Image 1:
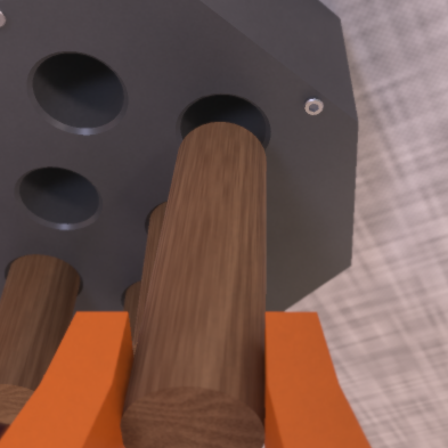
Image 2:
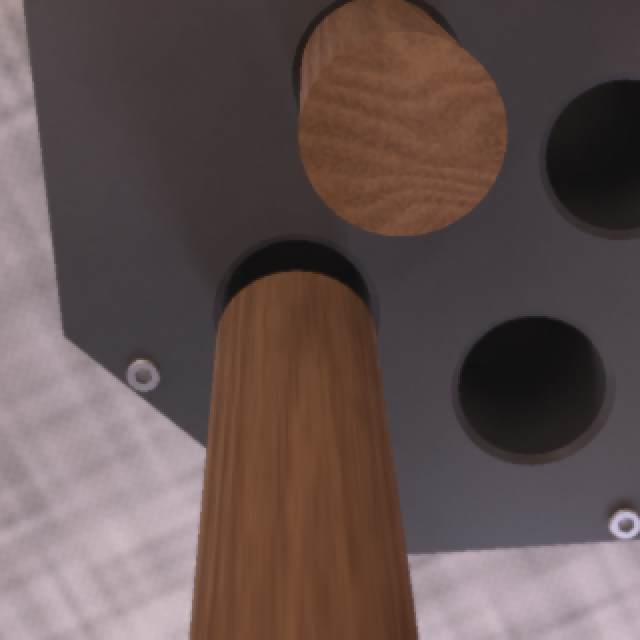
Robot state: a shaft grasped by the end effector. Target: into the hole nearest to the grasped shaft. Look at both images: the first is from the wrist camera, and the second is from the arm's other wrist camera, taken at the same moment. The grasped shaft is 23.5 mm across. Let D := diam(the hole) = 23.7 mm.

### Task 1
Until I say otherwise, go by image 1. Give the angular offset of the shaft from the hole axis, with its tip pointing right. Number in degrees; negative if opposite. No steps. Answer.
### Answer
2
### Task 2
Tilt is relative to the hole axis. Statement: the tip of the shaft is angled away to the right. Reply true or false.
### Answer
true
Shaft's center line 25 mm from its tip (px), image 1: (215, 216)
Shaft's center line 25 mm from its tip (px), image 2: (298, 443)
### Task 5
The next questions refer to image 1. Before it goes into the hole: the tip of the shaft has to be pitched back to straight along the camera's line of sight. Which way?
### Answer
Toward the lens
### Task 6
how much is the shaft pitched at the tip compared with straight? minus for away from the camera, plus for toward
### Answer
-10°
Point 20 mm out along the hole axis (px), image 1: (221, 182)
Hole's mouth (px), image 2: (296, 314)
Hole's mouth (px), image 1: (223, 133)
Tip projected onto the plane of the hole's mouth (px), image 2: (297, 314)
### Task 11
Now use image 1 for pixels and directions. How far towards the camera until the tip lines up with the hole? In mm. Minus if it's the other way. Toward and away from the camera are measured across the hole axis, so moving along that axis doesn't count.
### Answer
0.0
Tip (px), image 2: (296, 342)
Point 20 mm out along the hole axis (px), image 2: (295, 361)
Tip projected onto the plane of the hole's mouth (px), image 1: (222, 133)
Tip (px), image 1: (221, 162)
